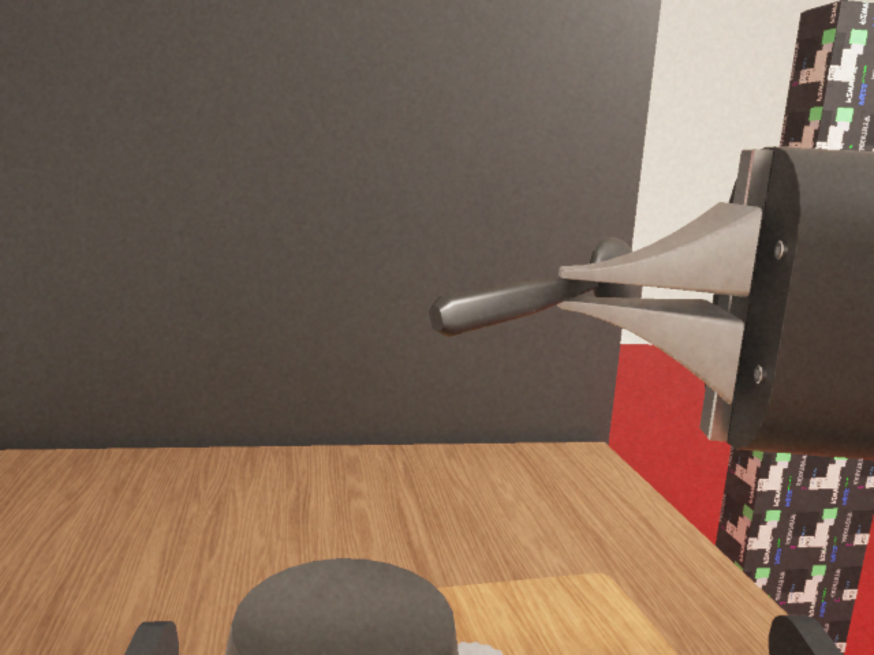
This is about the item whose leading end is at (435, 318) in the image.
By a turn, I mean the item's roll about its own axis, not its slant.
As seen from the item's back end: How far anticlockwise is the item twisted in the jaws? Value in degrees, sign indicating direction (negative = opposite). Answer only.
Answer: -19.5
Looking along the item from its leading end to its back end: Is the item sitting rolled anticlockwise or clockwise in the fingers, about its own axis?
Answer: anticlockwise
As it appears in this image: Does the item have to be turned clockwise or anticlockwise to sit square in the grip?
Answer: clockwise
